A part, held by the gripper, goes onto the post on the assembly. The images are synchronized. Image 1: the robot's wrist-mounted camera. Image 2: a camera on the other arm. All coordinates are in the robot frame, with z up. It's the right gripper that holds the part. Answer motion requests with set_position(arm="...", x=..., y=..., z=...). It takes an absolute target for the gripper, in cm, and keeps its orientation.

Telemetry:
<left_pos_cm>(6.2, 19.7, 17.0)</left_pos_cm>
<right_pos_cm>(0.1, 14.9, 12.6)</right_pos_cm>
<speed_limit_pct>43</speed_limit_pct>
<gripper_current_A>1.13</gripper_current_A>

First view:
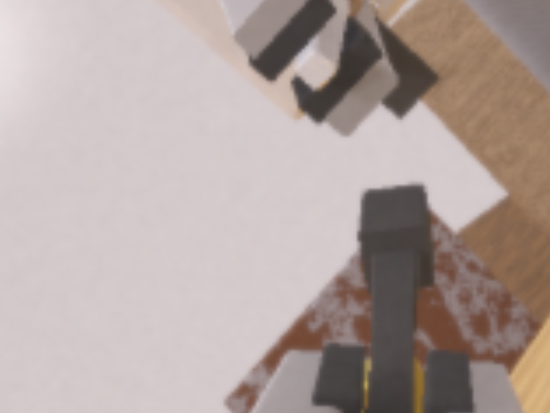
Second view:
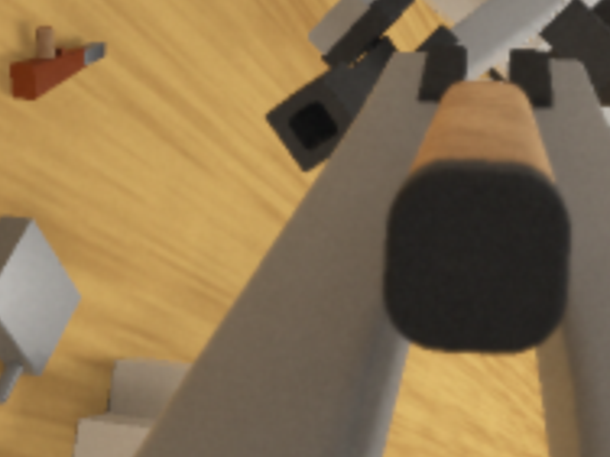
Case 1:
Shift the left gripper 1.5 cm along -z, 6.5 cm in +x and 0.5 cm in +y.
set_position(arm="left", x=12.7, y=20.2, z=15.5)
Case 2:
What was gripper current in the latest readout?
1.13 A
